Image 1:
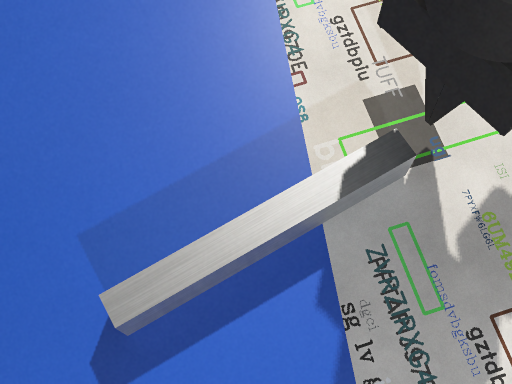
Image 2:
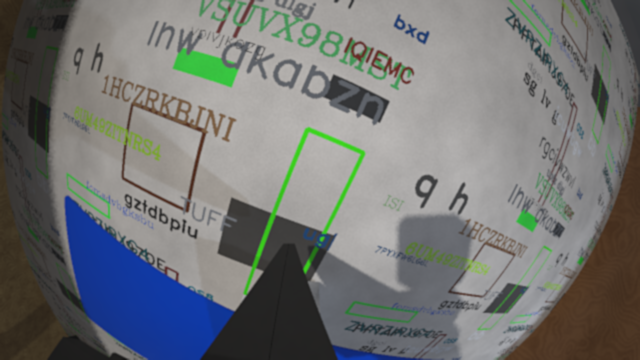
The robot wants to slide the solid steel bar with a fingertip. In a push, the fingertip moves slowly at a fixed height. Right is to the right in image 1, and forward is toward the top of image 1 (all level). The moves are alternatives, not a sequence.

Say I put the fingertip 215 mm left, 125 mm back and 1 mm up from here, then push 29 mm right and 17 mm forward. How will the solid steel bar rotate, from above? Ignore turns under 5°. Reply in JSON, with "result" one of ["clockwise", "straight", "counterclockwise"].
{"result": "straight"}

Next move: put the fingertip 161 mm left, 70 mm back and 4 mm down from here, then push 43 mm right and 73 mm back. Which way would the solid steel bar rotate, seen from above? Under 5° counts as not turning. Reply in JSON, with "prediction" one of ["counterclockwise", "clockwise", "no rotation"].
{"prediction": "counterclockwise"}

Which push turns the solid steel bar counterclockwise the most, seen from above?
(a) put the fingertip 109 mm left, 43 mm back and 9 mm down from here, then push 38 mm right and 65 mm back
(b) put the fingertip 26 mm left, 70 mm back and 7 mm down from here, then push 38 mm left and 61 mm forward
(b)

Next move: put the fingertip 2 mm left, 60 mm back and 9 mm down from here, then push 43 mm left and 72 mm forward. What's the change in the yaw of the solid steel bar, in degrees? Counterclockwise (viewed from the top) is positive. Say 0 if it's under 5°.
25

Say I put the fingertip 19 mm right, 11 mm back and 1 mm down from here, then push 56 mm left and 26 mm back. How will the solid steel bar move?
It slides along with almost no turn.

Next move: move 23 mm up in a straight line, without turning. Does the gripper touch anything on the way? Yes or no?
No

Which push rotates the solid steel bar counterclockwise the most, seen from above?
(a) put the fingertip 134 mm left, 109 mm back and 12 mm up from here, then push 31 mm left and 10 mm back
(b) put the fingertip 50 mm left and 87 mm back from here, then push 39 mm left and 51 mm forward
(b)

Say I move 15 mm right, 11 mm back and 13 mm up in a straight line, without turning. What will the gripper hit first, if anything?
Nothing
